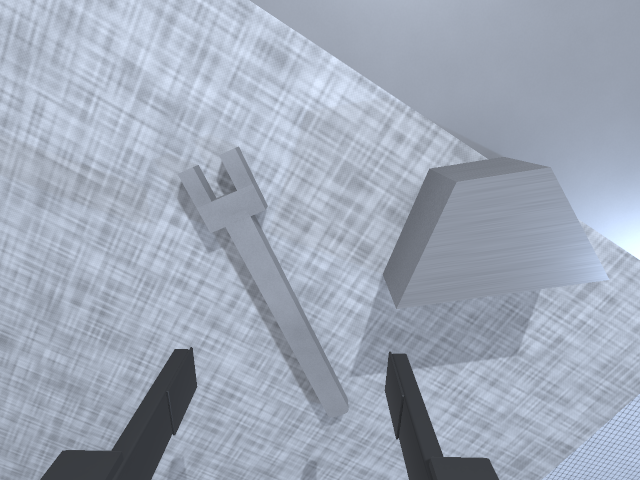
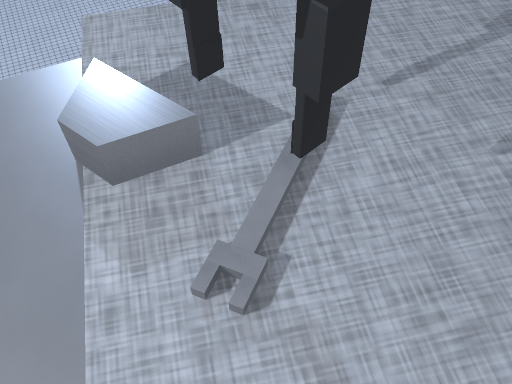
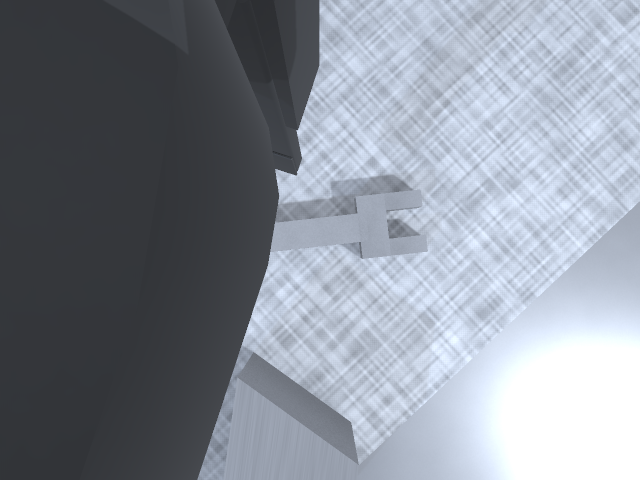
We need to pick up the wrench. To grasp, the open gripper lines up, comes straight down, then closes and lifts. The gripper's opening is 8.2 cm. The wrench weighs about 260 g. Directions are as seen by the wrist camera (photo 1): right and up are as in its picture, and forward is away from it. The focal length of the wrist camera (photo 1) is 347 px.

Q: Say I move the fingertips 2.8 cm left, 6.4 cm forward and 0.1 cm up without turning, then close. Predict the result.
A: The fingers miss it, and close on air.

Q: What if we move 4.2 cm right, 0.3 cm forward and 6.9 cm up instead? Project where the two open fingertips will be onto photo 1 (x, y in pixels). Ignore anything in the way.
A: (293, 207) and (481, 211)

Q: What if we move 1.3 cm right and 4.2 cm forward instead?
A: (245, 339) and (395, 342)
